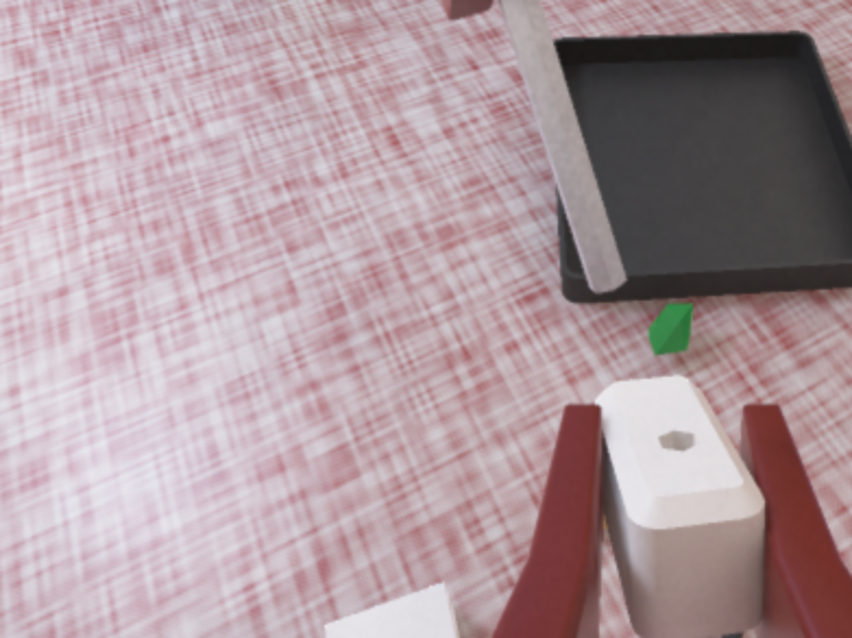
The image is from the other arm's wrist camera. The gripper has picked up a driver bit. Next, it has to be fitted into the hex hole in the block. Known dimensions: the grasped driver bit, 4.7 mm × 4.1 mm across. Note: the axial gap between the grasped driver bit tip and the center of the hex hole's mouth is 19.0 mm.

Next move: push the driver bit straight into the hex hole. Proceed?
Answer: No. Swing the driver bit's rear end 14.7° right, pivoting on its tip. Roll it 6.9° clockwise, as seen from its rear end. Move the driver bit 8 mm right and 2 mm towards the camera. Then push it straight in.
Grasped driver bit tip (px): (608, 285)
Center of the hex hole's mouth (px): (678, 440)
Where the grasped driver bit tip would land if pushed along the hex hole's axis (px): (613, 433)
